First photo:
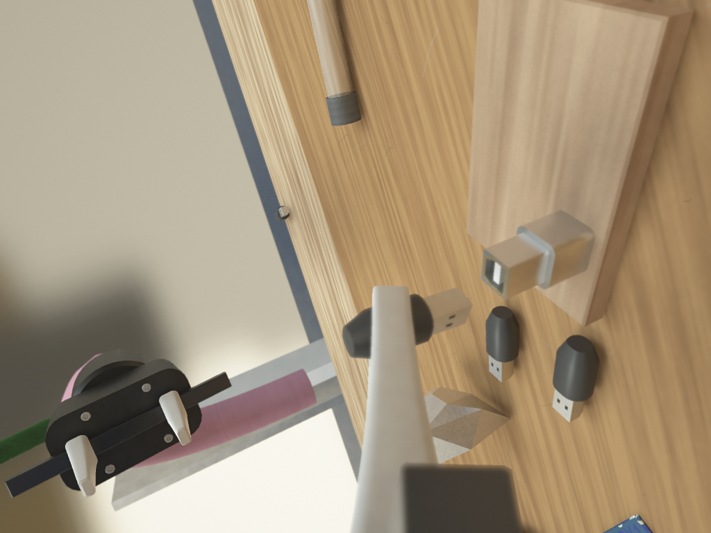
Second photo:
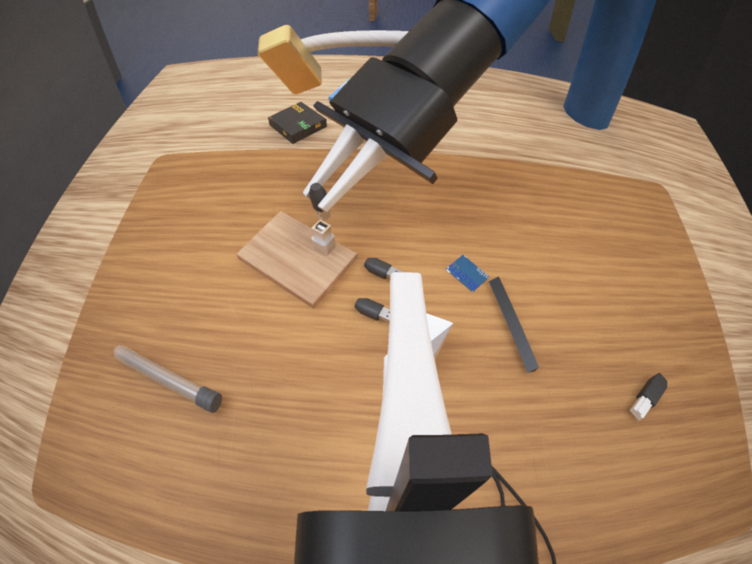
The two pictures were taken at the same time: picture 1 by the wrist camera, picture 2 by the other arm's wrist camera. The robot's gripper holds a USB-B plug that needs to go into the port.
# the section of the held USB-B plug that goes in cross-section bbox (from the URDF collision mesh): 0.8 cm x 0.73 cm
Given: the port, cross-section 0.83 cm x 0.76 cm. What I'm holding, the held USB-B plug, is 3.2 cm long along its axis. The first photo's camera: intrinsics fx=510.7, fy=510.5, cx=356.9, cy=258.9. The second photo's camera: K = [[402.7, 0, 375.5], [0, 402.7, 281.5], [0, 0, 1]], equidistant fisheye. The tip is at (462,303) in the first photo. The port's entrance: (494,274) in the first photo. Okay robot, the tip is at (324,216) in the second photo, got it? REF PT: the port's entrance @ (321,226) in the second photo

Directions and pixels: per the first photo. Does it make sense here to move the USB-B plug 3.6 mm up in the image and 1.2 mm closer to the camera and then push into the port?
Not yet. Tilt the USB-B plug's rear end 4.9 degrees down in the image, pivoting on its tip. Twist it 12.4 degrees counterclockwise, as seen from its rear end. Then make that move, and guide it straight in.
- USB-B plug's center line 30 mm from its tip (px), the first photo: (357,339)
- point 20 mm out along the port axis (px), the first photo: (431,301)
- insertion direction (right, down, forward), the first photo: [0.89, -0.34, 0.31]
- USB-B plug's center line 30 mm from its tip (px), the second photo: (316,188)
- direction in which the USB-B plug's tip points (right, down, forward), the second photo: [0.09, 0.53, 0.84]
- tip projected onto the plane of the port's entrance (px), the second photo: (325,226)
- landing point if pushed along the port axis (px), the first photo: (498,287)
